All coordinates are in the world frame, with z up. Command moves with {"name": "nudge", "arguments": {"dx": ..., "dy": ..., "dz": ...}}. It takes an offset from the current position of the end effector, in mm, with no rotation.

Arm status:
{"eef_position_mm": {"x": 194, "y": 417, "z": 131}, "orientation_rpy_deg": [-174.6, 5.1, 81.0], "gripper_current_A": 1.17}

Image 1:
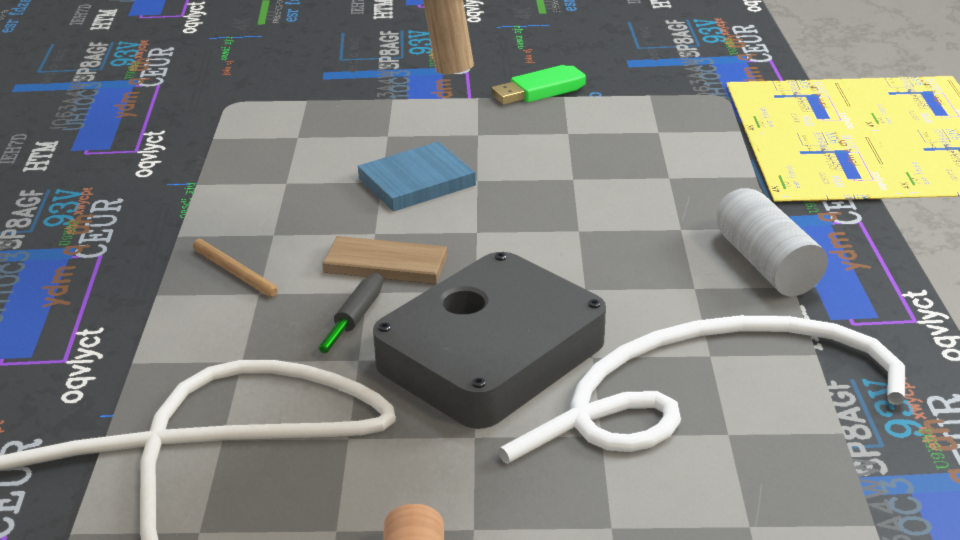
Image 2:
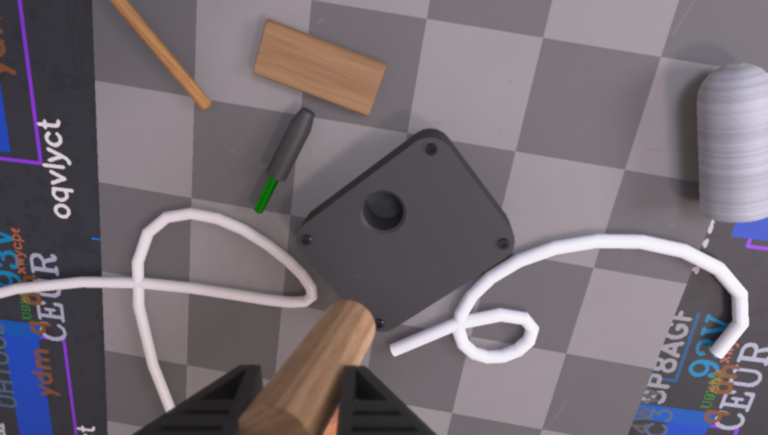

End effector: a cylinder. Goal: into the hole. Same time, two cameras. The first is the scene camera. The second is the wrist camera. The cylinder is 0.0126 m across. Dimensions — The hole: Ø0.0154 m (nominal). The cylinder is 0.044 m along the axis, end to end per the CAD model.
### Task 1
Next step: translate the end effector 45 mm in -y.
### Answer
{"name": "nudge", "arguments": {"dx": 0, "dy": -45, "dz": 0}}
